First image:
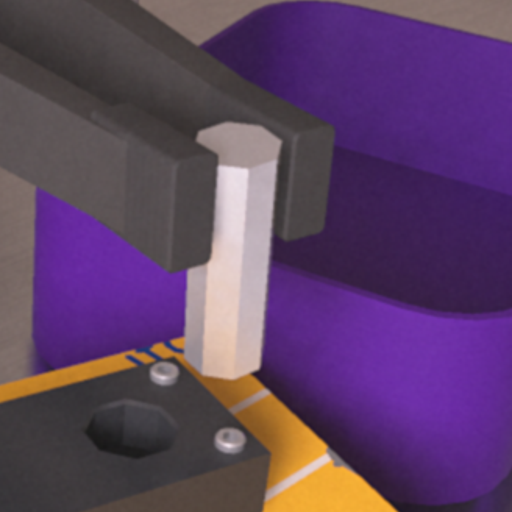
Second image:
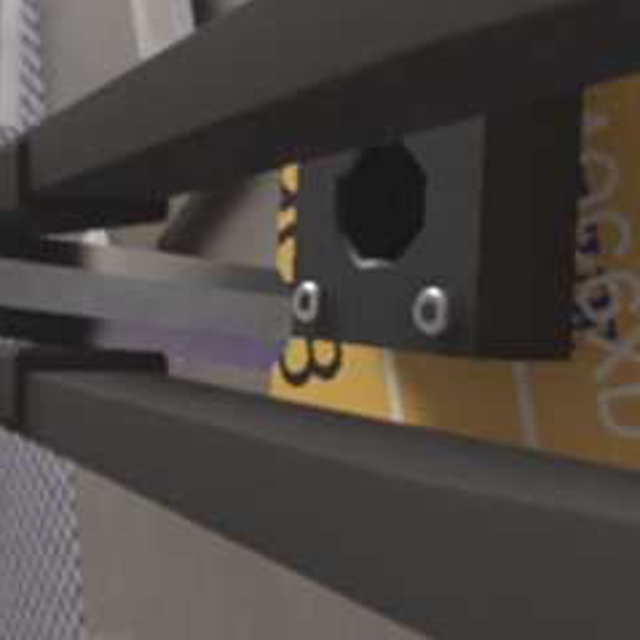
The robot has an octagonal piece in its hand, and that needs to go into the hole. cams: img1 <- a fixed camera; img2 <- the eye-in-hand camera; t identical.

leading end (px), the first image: (224, 353)
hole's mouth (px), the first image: (131, 428)
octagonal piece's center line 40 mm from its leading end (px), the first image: (236, 166)
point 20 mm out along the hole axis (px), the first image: (137, 337)
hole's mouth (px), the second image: (377, 203)
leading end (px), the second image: (262, 320)
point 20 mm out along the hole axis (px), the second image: (246, 196)
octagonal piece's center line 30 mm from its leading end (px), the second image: (54, 293)
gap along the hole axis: 14.2 mm
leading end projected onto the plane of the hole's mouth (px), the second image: (353, 322)
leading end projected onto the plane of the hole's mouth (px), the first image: (216, 416)

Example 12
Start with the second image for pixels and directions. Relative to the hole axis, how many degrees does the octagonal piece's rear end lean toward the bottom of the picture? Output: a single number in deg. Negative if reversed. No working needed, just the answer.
-5.3

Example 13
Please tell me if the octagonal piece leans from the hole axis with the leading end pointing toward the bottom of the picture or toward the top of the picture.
down

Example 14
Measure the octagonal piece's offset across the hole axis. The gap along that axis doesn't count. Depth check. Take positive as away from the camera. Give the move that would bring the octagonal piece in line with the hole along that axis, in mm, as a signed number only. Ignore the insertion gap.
-3.4

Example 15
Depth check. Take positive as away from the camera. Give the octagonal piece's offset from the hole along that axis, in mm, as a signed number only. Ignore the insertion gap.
+3.4

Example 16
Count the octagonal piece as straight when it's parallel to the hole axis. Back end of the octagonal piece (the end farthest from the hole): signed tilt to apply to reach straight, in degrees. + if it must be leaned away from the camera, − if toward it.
-3.6°

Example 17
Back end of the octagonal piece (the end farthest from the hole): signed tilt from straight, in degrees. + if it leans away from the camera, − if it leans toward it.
3.6°

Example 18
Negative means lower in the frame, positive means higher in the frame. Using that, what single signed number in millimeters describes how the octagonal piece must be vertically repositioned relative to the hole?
+16.6 mm

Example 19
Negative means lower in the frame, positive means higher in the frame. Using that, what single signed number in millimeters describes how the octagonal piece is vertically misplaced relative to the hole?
-16.6 mm

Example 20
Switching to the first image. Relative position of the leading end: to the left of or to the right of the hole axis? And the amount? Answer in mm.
right, 15.7 mm

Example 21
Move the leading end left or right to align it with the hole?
left
